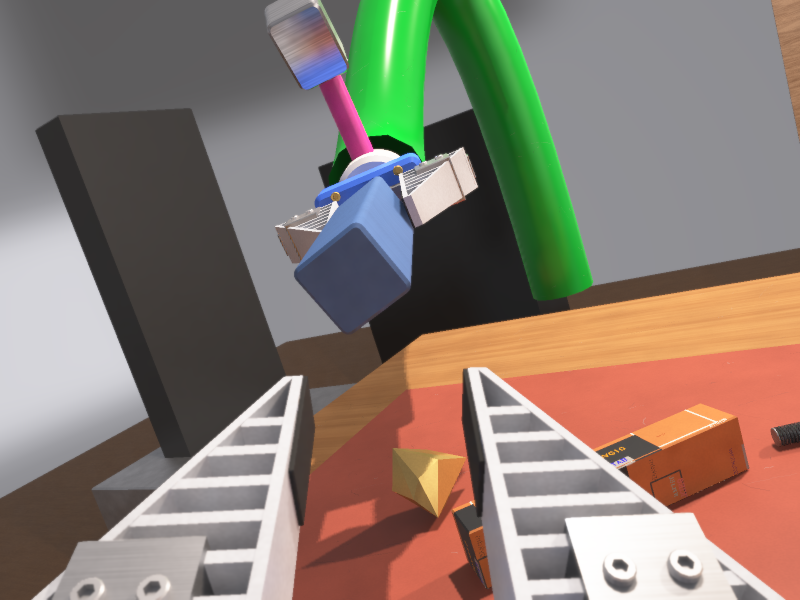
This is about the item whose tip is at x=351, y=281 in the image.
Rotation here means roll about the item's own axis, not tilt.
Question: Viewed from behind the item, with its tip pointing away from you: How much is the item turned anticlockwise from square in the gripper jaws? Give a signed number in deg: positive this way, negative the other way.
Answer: -16
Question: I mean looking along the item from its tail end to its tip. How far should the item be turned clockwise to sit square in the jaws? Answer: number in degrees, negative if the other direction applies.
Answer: -16
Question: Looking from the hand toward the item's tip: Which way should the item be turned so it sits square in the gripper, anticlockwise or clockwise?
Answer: Anticlockwise
